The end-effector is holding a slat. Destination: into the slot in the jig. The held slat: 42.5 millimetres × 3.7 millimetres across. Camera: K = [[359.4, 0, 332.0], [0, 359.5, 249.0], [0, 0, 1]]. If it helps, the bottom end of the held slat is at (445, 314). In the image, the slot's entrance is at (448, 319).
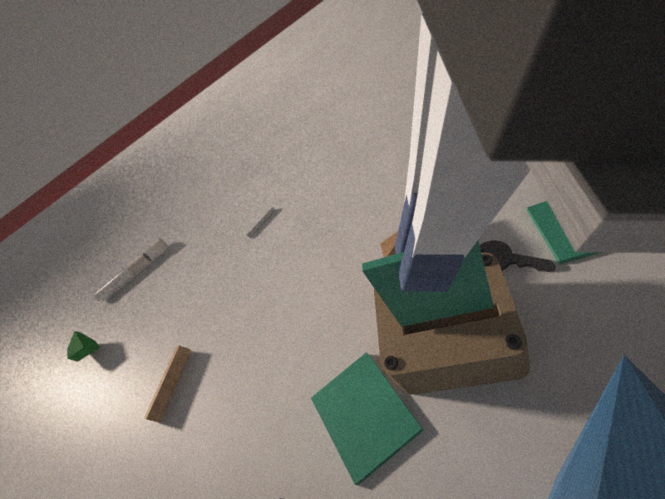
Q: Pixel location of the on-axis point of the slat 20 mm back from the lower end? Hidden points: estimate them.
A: (435, 293)
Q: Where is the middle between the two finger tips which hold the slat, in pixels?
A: (420, 266)
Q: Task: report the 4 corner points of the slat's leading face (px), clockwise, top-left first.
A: (400, 319), (491, 300), (494, 307), (401, 326)
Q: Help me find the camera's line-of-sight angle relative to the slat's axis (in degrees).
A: 28 degrees
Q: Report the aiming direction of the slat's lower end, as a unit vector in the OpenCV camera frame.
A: [0.42, 0.56, 0.71]
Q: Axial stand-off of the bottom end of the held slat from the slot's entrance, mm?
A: 6.6 mm
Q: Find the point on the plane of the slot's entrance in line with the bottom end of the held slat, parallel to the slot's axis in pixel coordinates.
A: (447, 320)
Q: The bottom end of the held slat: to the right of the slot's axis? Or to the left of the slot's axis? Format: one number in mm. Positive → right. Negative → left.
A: -0.6
